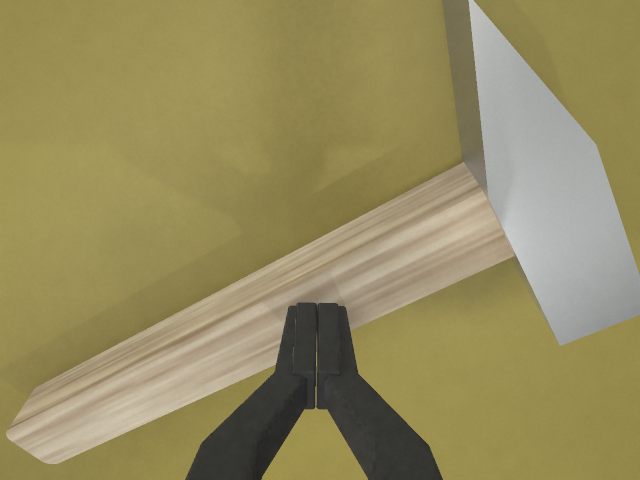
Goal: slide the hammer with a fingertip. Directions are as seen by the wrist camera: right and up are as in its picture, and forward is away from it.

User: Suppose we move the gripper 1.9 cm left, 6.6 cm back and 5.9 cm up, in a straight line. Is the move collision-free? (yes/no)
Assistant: yes
